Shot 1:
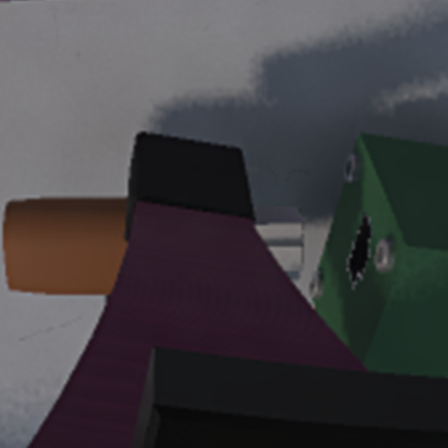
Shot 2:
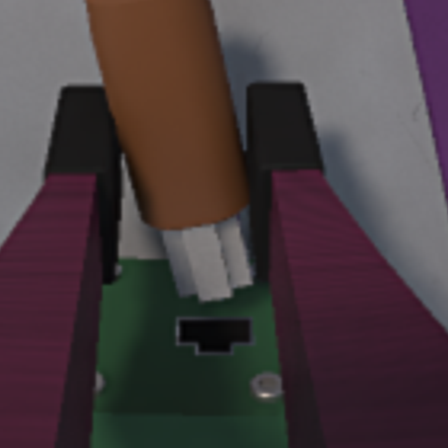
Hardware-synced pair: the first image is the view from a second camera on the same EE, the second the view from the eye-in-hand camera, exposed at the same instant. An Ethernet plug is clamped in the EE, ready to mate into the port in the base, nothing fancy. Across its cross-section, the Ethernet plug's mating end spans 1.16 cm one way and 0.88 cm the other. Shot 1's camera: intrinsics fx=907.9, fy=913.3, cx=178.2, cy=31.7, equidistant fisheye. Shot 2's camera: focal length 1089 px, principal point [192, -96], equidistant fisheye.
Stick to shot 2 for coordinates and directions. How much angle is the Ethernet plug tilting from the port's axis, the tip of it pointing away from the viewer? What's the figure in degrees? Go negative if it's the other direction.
1

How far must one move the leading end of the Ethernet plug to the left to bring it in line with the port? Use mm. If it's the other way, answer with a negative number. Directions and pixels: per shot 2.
0.1

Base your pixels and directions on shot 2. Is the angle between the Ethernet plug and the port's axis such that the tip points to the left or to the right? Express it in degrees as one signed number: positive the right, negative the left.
11

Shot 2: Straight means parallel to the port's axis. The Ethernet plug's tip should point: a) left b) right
a
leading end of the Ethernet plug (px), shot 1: [299, 242]
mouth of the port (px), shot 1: [359, 248]
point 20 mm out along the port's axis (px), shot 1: [254, 234]
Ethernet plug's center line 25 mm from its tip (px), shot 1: [160, 245]
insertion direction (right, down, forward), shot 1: [0.98, 0.17, 0.07]
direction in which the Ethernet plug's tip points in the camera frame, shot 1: [1.00, -0.01, 0.02]
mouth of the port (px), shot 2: [214, 331]
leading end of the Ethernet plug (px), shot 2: [215, 279]
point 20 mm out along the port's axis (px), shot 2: [214, 234]
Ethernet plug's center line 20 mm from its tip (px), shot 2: [189, 176]
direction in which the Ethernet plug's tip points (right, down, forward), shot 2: [0.20, 0.93, 0.29]
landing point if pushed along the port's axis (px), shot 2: [215, 335]
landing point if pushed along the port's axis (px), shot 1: [360, 250]

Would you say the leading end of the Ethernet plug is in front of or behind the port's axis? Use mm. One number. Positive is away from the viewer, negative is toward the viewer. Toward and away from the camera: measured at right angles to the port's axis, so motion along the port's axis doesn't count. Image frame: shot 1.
-0.9
